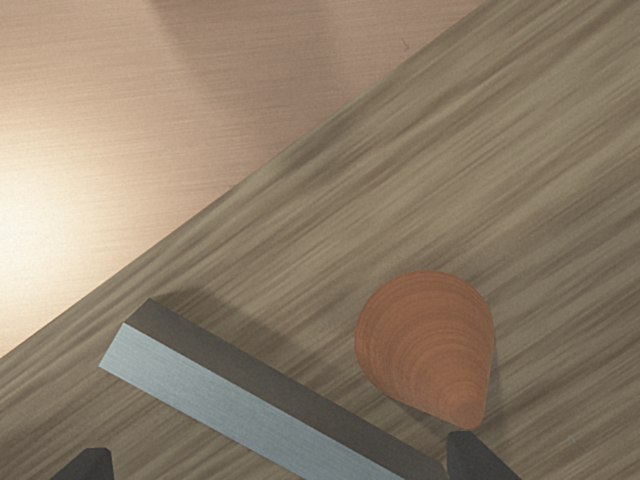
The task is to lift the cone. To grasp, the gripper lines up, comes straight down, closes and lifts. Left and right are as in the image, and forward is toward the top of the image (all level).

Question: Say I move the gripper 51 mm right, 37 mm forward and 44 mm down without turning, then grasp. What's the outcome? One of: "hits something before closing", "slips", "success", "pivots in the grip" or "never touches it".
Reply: never touches it

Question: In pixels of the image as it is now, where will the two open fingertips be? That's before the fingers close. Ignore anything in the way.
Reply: [324, 271] and [582, 260]
